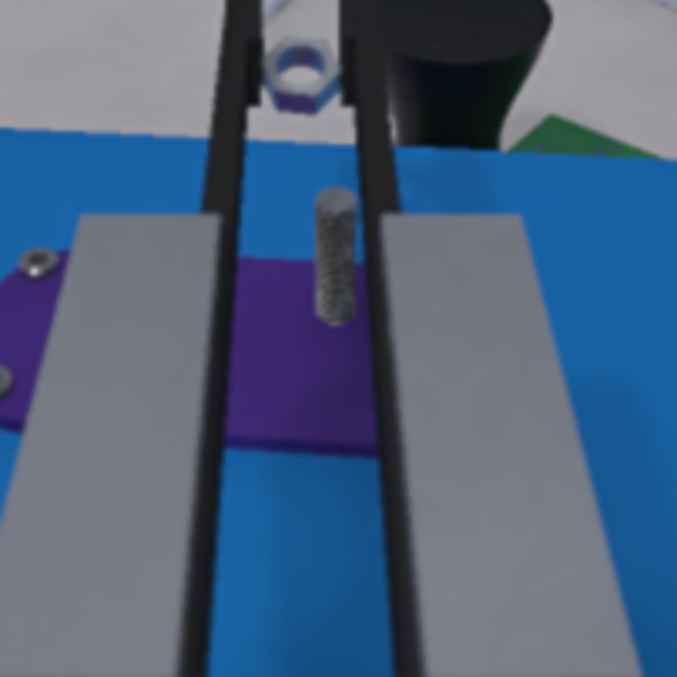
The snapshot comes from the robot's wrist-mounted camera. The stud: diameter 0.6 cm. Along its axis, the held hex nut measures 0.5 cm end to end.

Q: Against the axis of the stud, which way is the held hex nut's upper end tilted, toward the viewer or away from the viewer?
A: Toward
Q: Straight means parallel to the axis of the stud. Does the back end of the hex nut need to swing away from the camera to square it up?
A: Yes
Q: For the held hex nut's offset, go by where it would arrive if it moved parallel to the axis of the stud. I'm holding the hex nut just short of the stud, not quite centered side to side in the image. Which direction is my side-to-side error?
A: Leftward.
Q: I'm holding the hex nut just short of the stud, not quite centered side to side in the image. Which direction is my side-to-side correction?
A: Rightward.
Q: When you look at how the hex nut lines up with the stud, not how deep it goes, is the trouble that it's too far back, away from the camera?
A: Yes
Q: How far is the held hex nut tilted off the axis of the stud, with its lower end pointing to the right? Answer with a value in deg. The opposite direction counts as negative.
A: 0
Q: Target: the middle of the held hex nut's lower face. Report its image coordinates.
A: [301, 86]
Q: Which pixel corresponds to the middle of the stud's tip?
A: [335, 198]
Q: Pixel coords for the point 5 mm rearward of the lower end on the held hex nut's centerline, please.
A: [301, 65]
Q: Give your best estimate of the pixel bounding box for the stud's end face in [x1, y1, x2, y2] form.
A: [315, 186, 356, 211]
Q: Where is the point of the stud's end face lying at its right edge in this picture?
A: [356, 198]
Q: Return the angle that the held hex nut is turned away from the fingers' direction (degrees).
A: 63°
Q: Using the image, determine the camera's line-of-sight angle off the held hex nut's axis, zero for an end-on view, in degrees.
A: 36°
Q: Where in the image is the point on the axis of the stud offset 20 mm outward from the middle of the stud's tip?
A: [336, 79]
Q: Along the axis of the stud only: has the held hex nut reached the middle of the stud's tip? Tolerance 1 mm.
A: No
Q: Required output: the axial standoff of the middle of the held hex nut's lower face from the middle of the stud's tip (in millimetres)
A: 16.2 mm
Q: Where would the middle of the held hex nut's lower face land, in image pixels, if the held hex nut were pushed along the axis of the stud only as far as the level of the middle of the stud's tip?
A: [302, 181]
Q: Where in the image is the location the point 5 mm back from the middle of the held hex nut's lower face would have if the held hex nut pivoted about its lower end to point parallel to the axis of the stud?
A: [300, 55]
